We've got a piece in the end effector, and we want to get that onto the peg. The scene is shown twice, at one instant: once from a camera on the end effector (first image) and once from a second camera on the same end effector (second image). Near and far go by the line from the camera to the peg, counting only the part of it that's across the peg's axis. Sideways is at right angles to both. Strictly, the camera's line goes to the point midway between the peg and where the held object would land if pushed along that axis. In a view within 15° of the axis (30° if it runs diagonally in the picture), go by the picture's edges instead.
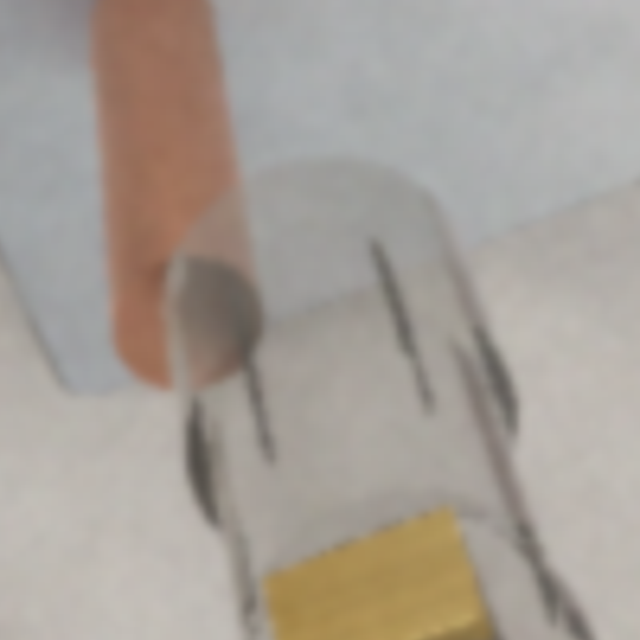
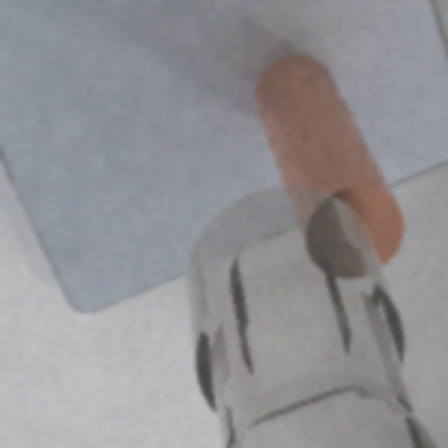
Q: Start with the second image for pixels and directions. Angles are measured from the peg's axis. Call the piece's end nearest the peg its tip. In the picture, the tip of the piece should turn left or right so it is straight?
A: left
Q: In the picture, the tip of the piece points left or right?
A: right
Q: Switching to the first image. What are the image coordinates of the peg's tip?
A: x=187, y=325
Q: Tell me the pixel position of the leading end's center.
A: x=312, y=296
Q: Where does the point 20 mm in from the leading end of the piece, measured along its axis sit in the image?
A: x=361, y=481
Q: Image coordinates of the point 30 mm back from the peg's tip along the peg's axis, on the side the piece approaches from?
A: x=223, y=628
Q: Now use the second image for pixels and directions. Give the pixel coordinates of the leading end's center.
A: x=280, y=275
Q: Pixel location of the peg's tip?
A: x=354, y=233
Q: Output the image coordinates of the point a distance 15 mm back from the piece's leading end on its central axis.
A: x=297, y=350
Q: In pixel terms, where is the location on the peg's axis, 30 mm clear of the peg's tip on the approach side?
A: x=418, y=380
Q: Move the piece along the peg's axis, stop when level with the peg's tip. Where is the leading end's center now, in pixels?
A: x=277, y=265
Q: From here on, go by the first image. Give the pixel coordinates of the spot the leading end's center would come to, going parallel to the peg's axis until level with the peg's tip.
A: x=308, y=276
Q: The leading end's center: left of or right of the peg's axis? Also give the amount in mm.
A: 7.1 mm right
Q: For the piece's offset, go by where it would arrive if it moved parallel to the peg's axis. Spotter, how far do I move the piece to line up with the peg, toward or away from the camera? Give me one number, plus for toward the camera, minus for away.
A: -1.5 mm
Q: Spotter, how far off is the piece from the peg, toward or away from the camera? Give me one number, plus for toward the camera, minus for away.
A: +1.5 mm
